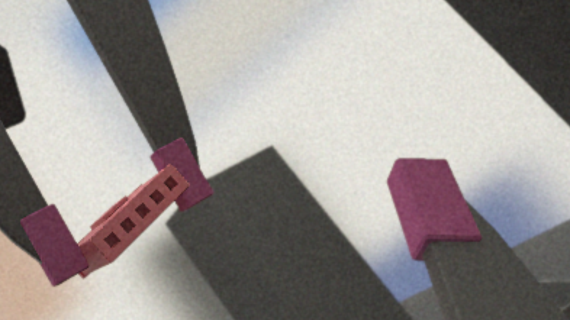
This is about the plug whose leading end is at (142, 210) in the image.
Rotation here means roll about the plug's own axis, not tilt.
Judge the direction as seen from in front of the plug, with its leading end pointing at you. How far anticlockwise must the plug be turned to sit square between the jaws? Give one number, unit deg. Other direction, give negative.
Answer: -13.4

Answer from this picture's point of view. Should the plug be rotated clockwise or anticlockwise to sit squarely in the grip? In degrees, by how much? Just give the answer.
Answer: Clockwise, 13.4°
